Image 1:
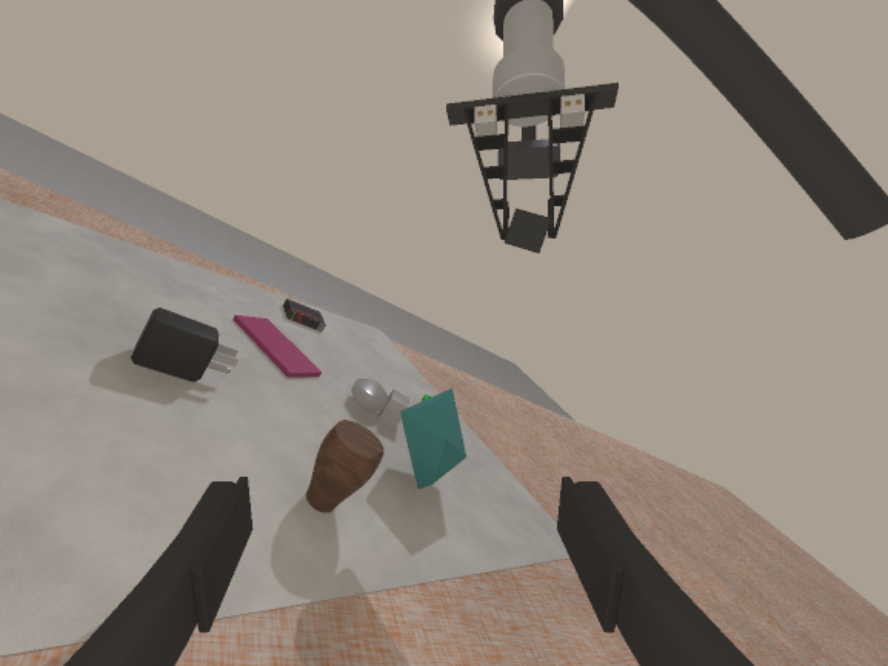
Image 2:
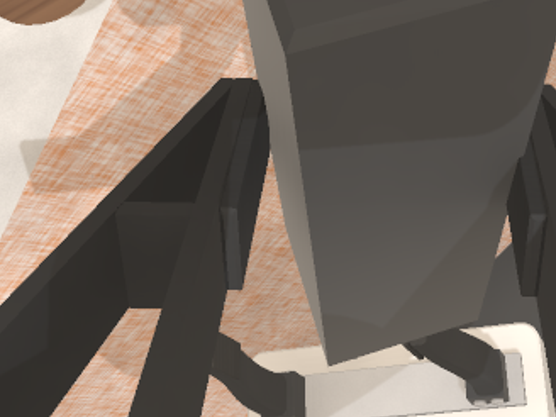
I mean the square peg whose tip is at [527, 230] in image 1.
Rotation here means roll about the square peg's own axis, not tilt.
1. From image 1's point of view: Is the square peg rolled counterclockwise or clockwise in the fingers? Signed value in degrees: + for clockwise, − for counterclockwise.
19
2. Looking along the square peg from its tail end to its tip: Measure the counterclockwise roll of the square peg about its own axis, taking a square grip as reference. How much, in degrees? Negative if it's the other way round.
19
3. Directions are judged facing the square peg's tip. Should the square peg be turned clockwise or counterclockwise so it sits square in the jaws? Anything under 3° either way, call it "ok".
Counterclockwise
